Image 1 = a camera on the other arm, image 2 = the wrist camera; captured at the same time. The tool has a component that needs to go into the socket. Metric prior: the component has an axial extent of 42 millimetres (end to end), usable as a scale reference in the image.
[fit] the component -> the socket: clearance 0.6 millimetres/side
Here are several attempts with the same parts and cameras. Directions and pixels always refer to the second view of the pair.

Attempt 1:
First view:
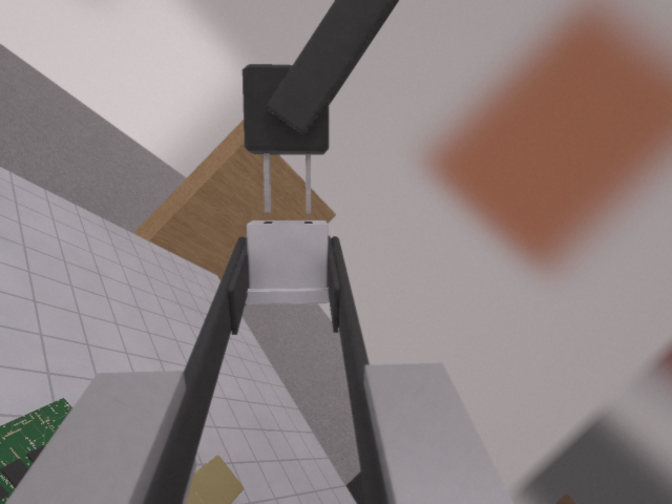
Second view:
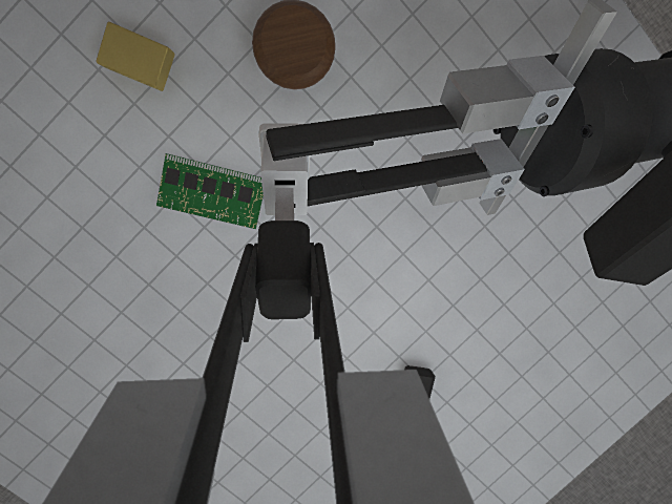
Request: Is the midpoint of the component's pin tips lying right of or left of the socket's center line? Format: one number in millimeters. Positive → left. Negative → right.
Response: 0.0

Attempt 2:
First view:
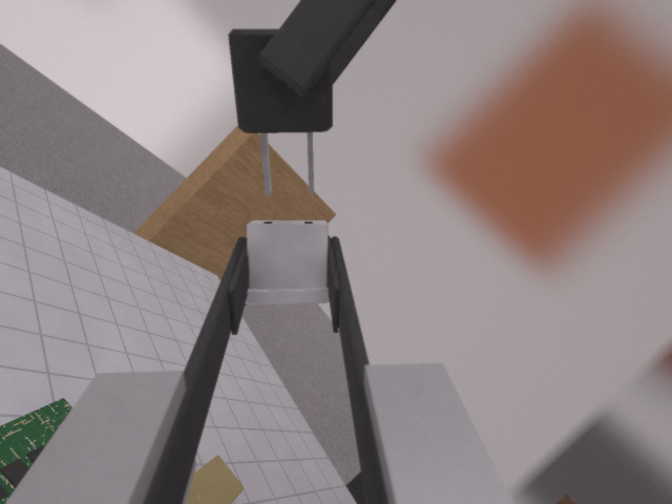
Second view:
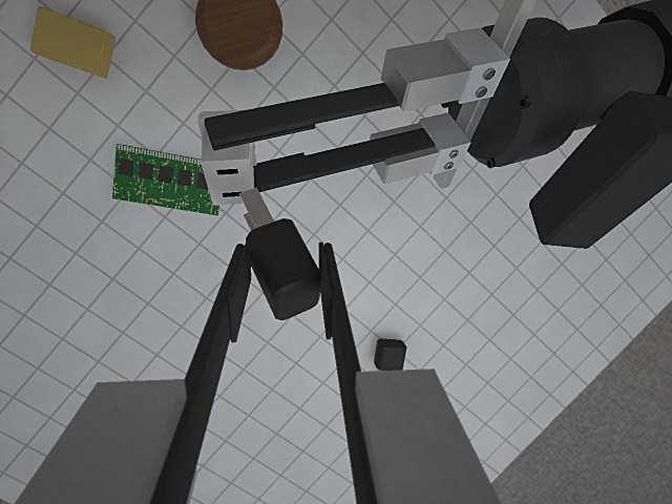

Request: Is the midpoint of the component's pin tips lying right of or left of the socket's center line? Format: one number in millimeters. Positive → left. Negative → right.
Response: -6.7

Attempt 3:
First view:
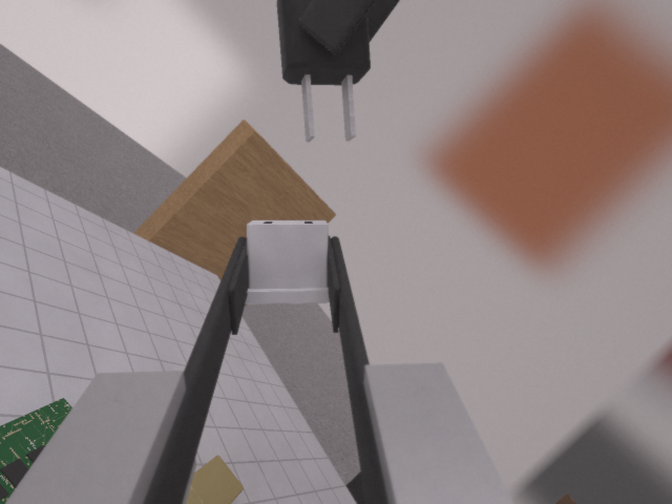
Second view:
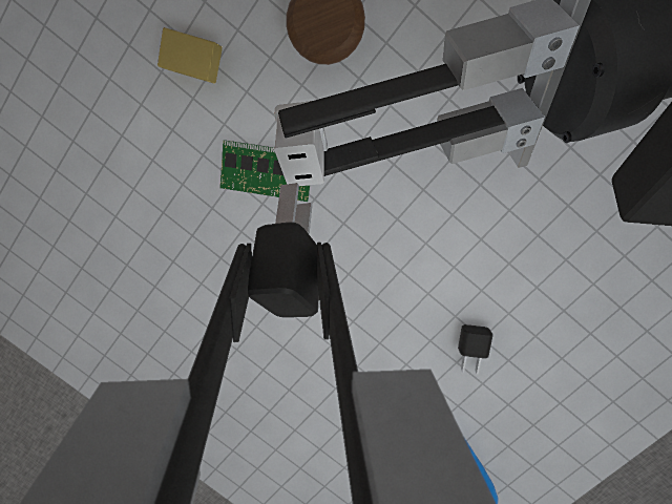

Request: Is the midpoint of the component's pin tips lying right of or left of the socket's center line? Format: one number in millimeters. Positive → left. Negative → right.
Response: 0.7

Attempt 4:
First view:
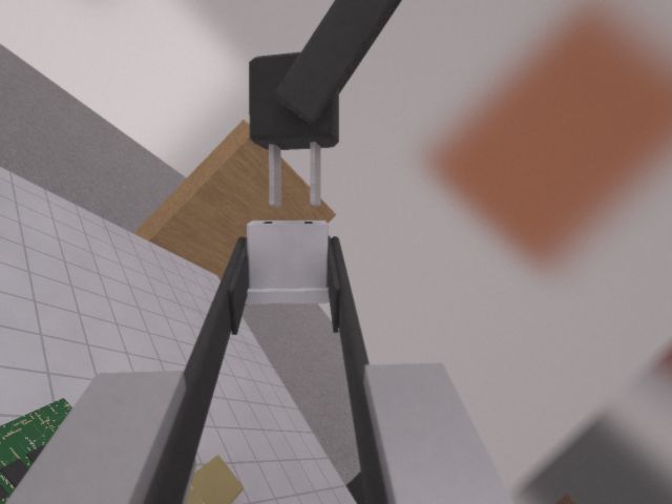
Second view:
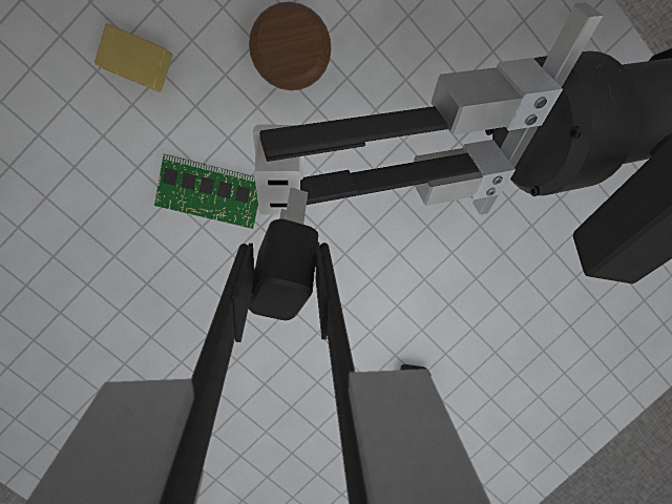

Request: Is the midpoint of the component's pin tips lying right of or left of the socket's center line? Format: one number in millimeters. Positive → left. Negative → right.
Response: -5.7

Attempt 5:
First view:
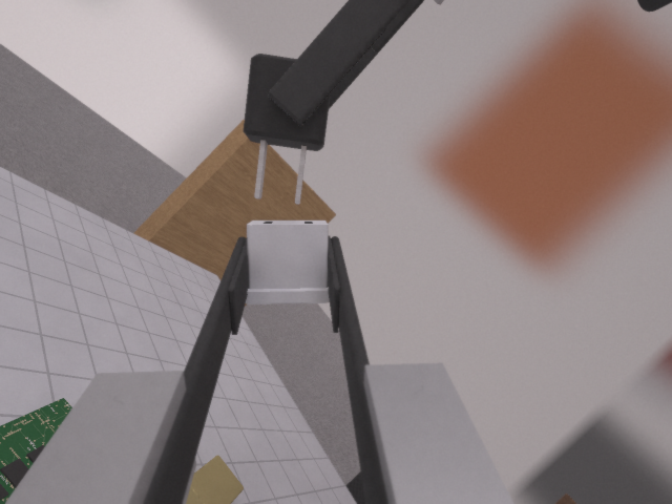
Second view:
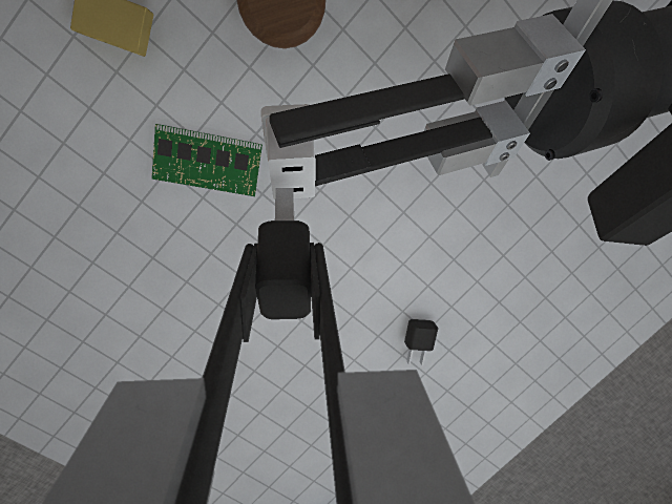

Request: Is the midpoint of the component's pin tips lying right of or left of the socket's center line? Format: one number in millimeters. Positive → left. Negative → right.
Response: 3.5

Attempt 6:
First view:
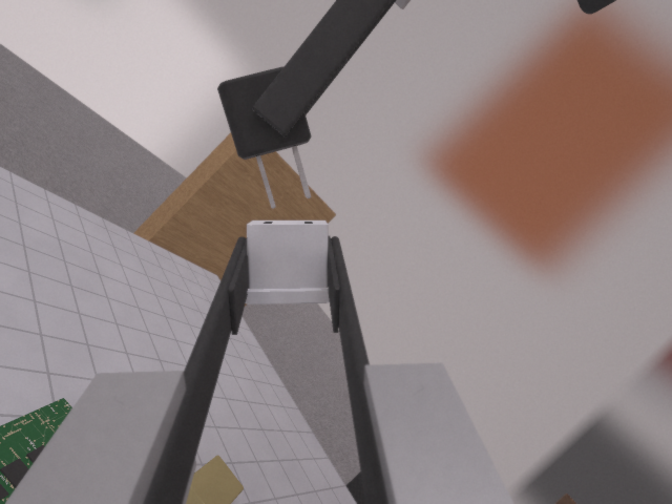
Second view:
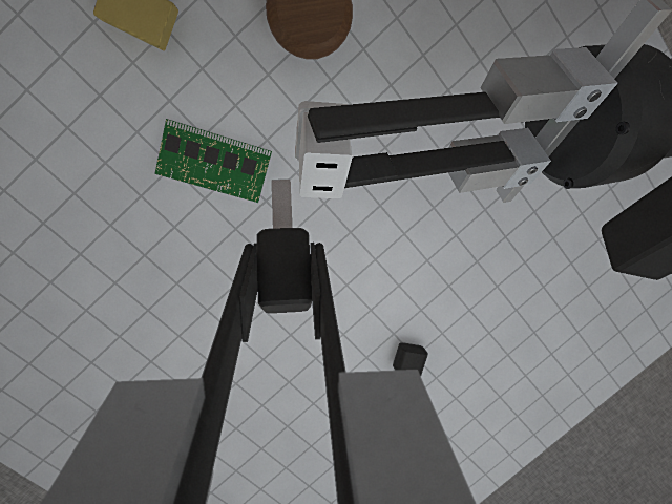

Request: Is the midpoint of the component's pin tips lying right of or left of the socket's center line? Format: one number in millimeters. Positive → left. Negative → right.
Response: 15.3
